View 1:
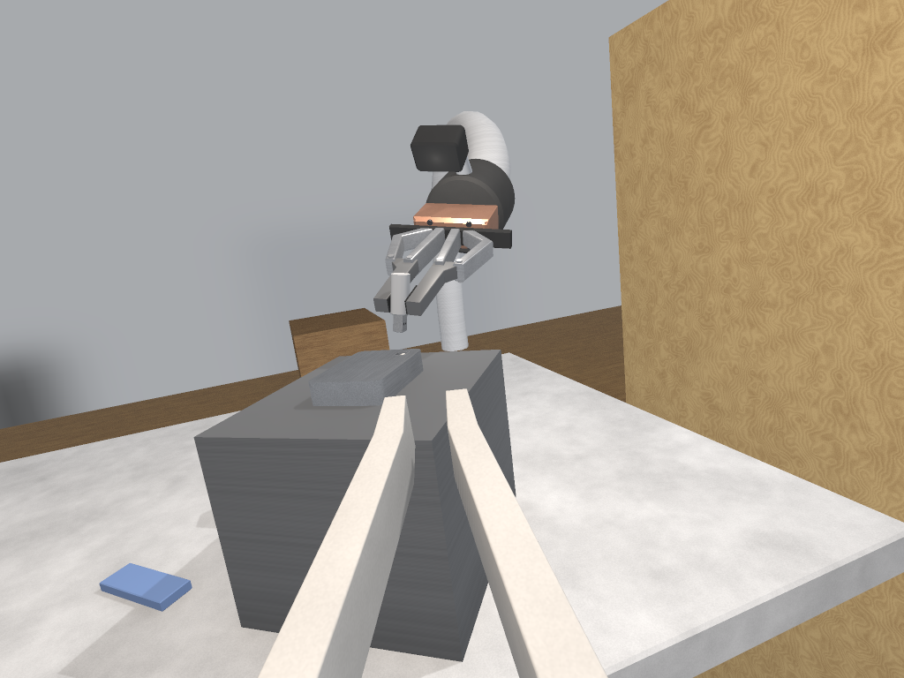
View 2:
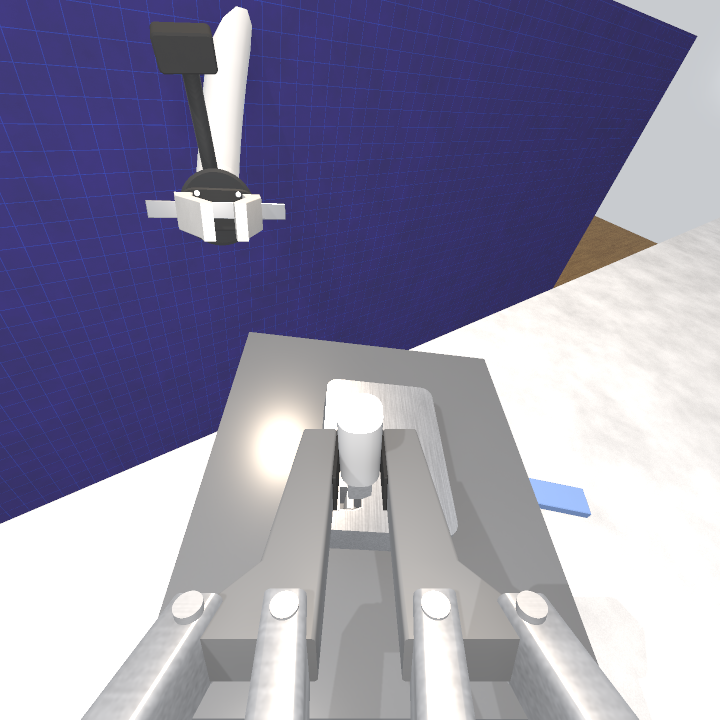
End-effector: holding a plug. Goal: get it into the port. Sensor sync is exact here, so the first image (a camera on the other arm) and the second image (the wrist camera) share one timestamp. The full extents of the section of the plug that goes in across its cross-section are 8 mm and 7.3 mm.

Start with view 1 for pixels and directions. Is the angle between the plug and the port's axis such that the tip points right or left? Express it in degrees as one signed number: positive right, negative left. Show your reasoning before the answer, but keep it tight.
Tip at (399, 331)
30 mm back along its center line: (400, 287)
If it were straight, that would be at (393, 287)
The difference has a component of 7.2 px right
At about 1.51 px/mm, that's 7.2 / 1.51 = 4.8 mm
Its upper end leans asin(4.8 / 30) = 9° that way, so its tip points left
Answer: -9

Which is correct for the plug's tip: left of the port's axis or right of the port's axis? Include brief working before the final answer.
Tip at (399, 331), port at (401, 353)
Gap along the axis ≈ 14.6 mm
Pushed straight in, it lands at (402, 351)
Its miss has a component of 1.1 px right
Scale that way ≈ 1.48 px/mm
Offset = 1.1 / 1.48 = 0.7 mm
Answer: Right

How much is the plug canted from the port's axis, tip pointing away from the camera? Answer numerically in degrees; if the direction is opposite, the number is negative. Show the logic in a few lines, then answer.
If it were straight, the plug would be seen about 79° from end-on
It's seen about 77° from end-on
Its upper end leans 79 - 77 = 2° towards the camera, so its tip points away from the camera
Answer: 2

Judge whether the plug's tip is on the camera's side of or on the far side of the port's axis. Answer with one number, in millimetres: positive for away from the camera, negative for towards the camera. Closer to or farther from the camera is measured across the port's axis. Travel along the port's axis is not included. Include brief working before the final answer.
View 1: tip at (399, 331), port at (401, 353)
View 2: tip at (359, 487), port at (350, 498)
Let g be the gap along the axis, d the offset away from view 1's camera, and s the offset to the right in view 1
s ≈ 0.7 mm
In view 1 it looks 15.1 mm out along the axis: 0.97 g + 0.23 d = 15.1
In view 2 it looks 4.0 mm out along the axis: 0.49 g - 0.68 d - 0.55 s = 4.0
Solving: g = 14.6 mm, d = 4.1 mm
Answer: 4.1
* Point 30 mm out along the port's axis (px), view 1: (395, 309)
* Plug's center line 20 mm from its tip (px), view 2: (359, 453)
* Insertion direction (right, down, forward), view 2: [-0.16, 0.73, 0.66]
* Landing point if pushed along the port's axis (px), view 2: (353, 509)
